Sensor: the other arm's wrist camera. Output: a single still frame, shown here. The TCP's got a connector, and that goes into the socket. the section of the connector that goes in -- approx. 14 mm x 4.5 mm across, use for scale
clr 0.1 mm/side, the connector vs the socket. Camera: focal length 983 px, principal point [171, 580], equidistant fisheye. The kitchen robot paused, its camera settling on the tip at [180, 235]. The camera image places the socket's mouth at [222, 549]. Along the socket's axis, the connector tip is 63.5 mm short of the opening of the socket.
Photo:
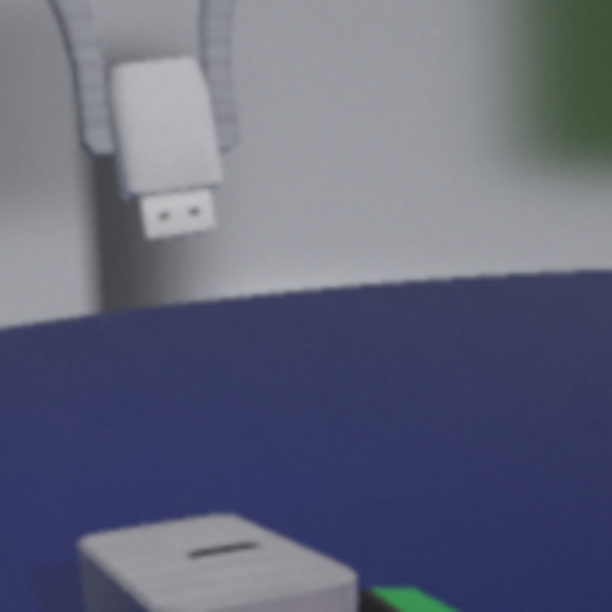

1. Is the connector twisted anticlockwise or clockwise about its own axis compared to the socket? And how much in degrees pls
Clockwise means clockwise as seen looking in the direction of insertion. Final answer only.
clockwise, 5.1°

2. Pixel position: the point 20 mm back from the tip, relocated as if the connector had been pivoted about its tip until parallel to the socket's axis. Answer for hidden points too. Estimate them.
[170, 139]

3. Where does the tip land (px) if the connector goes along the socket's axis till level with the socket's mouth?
[208, 541]

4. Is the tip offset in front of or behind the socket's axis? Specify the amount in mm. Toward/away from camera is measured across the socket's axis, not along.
Unclear from this view: probably between 1 mm behind and 14 mm behind. I'd look again from closer, or from another side.

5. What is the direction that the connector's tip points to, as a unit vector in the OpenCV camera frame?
[0.16, 0.94, 0.29]

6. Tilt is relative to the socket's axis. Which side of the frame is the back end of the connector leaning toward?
Left

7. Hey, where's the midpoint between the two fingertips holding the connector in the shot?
[163, 151]

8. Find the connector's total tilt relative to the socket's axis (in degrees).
4.2°
